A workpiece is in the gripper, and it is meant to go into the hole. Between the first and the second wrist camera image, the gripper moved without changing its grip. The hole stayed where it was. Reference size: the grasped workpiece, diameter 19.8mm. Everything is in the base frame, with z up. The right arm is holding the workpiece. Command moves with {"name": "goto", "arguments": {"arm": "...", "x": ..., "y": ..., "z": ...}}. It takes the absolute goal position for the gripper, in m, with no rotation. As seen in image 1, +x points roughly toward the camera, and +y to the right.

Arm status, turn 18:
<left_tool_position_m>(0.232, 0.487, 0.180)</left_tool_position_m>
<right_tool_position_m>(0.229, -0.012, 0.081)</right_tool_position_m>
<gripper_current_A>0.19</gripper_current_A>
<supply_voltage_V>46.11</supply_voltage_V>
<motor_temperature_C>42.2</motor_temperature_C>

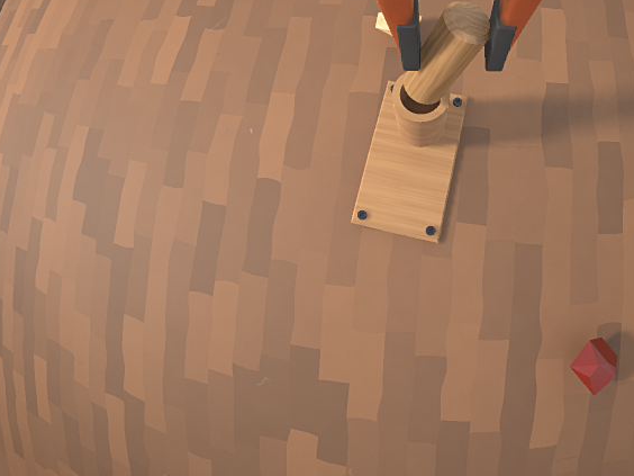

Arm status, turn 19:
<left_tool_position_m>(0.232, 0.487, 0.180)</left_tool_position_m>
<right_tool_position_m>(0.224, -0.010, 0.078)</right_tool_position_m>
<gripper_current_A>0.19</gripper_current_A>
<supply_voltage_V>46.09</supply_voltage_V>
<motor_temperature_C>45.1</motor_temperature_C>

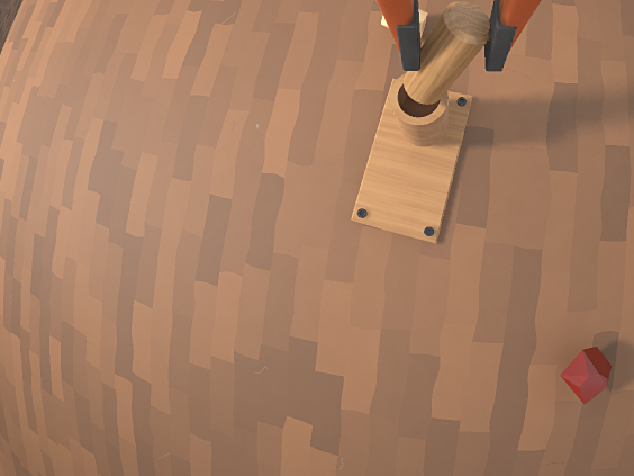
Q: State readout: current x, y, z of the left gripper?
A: (0.232, 0.487, 0.180)
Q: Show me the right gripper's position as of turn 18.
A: (0.229, -0.012, 0.081)
